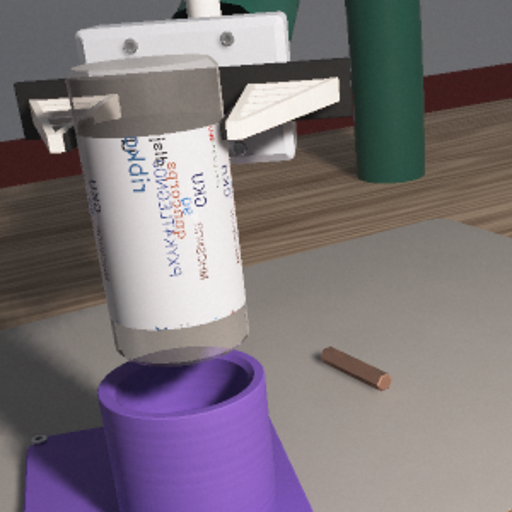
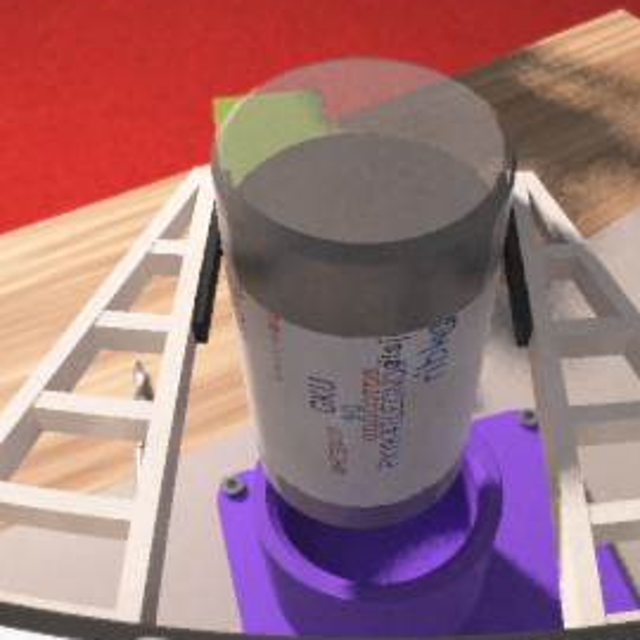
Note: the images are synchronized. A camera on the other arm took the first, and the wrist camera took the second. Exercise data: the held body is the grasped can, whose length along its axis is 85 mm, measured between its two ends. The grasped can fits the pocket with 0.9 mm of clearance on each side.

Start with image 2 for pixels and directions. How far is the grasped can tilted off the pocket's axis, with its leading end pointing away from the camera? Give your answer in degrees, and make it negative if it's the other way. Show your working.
Leading end at [361, 441]
50 mm back along its center line: [362, 296]
If it were straight, that would be at [358, 290]
The difference has a component of 5.8 px closer to the camera
At about 4.56 px/mm, that's 5.8 / 4.56 = 1.3 mm
Its rear end leans asin(1.3 / 50) = 1° that way, so its leading end points farther from the camera
Answer: 1
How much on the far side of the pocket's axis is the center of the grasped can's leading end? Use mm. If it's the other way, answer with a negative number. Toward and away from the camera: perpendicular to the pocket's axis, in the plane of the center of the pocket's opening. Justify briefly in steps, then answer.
Image 2: leading end at [361, 441], pocket at [376, 490]
Image 1: leading end at [183, 342], pocket at [181, 379]
Let g be the gap along the axis, d the offset away from image 2's camera, and s the offset to the right in image 2
s ≈ -3.3 mm
In image 2 it looks 10.5 mm out along the axis: 0.45 g + 0.89 d + 0.02 s = 10.5
In image 1 it looks 11.5 mm out along the axis: 0.91 g - 0.41 d + 0.08 s = 11.5
Solving: g = 14.9 mm, d = 4.3 mm
Answer: 4.3
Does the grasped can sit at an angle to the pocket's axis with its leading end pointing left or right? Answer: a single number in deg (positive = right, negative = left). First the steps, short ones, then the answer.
Leading end at [361, 441]
50 mm back along its center line: [362, 296]
If it were straight, that would be at [358, 290]
The difference has a component of 3.7 px right
At about 6.08 px/mm, that's 3.7 / 6.08 = 0.6 mm
Its rear end leans asin(0.6 / 50) = 1° that way, so its leading end points left
Answer: -1
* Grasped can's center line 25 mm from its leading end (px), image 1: [172, 267]
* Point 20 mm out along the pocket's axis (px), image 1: [173, 323]
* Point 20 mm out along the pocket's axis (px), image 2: [377, 446]
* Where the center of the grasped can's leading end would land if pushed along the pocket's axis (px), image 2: [361, 473]
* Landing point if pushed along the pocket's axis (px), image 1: [189, 384]
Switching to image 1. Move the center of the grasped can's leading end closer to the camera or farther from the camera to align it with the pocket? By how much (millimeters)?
4.8 mm farther
